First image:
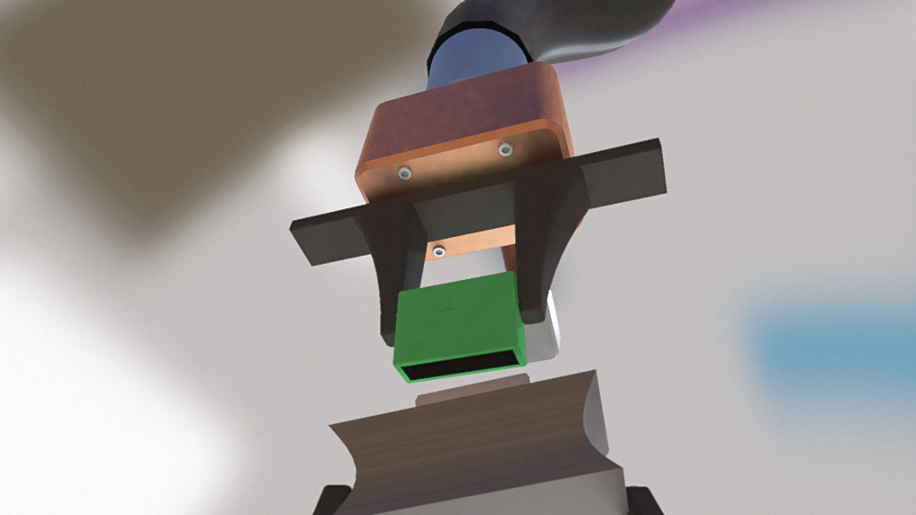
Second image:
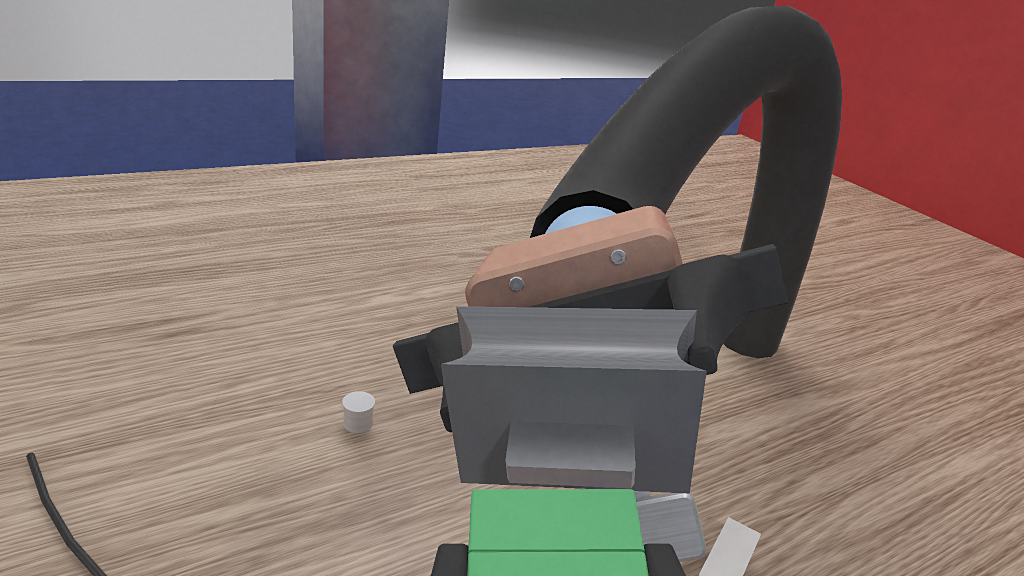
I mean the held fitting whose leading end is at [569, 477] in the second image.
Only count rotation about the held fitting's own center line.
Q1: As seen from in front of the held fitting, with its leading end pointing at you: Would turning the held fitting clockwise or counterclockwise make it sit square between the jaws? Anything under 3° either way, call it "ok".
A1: Counterclockwise
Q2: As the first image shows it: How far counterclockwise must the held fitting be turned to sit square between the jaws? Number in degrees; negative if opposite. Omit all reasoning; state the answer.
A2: -15
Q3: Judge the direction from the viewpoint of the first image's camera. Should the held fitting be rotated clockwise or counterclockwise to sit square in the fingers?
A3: Clockwise
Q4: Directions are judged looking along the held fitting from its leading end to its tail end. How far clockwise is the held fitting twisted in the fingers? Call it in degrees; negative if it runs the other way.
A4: +15
